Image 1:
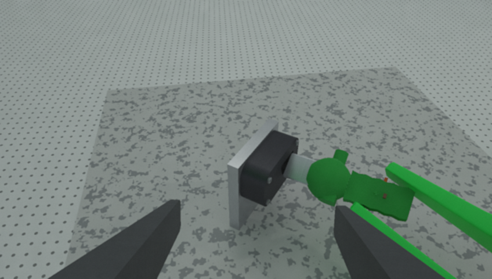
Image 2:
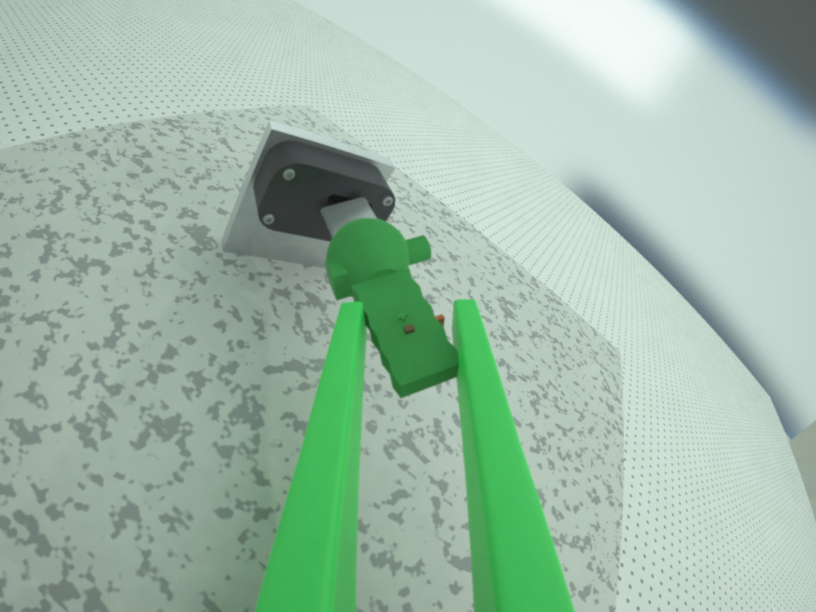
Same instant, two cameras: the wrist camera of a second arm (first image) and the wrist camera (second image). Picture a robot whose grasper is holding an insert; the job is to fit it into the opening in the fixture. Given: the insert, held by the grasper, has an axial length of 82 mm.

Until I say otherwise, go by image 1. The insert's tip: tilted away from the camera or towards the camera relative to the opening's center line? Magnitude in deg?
0 degrees
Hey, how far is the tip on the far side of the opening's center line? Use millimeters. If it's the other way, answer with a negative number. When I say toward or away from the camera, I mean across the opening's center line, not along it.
-2.1
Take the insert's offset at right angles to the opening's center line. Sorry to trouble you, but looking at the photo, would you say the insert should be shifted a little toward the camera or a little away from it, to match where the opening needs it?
away
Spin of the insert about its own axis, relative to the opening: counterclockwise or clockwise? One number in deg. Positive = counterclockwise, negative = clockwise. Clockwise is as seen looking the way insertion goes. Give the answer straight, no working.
+32
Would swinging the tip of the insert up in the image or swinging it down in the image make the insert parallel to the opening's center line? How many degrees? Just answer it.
2 degrees up
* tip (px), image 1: (288, 166)
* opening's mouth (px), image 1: (287, 163)
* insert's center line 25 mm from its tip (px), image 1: (322, 177)
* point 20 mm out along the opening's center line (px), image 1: (313, 173)
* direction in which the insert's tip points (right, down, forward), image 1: [-0.88, -0.28, 0.38]
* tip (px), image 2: (343, 211)
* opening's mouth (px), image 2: (346, 210)
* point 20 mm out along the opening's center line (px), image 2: (360, 241)
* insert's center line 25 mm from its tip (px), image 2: (364, 251)
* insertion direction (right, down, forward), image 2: [-0.35, -0.74, 0.57]
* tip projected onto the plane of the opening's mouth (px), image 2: (342, 207)
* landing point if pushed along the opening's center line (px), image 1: (285, 165)
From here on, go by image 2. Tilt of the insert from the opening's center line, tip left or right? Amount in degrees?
2 degrees left
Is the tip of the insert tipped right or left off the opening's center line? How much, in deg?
2 degrees left
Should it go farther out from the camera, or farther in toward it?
Farther out from the camera, 2.1 mm.
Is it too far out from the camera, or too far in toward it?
Too far in toward the camera, 2.1 mm.
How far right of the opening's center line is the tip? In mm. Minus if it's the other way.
-1.4
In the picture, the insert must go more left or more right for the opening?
More right
